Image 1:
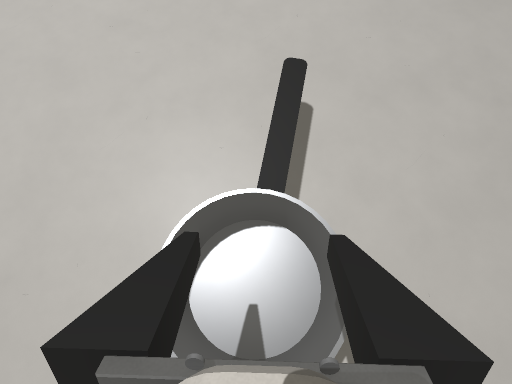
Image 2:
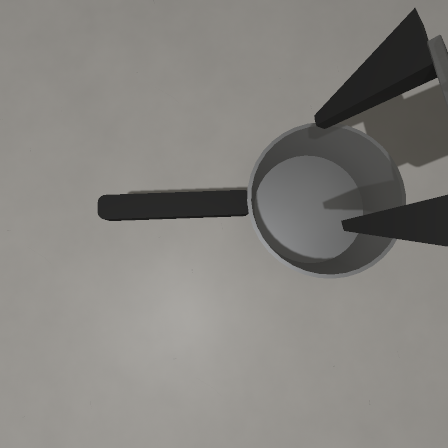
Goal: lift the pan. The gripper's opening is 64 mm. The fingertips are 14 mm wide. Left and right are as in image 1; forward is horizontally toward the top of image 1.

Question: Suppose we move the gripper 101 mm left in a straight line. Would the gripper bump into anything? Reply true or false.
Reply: false
